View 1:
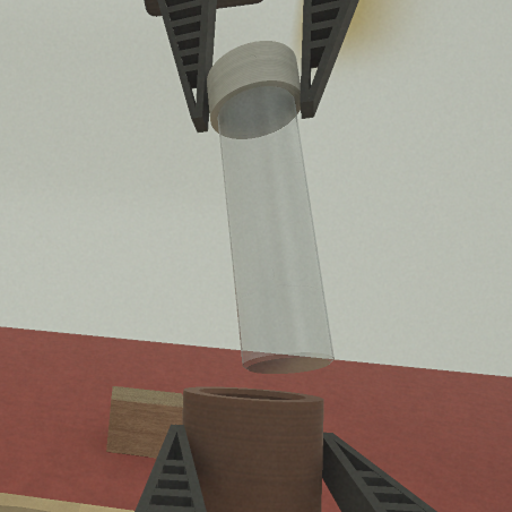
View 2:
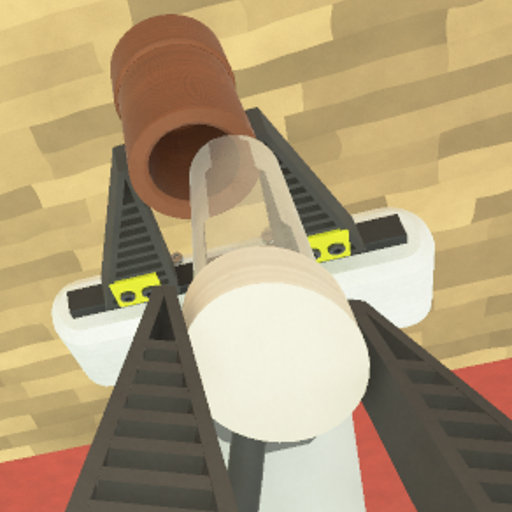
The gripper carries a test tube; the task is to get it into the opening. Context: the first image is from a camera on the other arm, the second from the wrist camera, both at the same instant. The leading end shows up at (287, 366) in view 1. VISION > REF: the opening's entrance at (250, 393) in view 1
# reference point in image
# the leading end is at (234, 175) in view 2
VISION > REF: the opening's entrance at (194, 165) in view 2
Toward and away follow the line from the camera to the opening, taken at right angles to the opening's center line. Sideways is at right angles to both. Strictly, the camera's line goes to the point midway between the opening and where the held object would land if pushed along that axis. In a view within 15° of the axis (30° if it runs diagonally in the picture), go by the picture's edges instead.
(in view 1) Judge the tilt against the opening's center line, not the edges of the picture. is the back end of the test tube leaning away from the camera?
yes
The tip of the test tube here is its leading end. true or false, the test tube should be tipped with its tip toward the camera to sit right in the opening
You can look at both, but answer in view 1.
false
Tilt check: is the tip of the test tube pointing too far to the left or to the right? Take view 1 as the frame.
right
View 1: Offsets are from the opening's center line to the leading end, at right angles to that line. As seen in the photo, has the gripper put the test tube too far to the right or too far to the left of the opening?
It has put it too far to the right.
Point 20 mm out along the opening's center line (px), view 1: (252, 321)
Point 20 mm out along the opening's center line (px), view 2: (205, 205)
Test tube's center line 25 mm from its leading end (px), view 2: (240, 207)
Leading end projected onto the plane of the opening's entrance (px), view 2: (228, 160)
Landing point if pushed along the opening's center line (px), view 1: (286, 395)
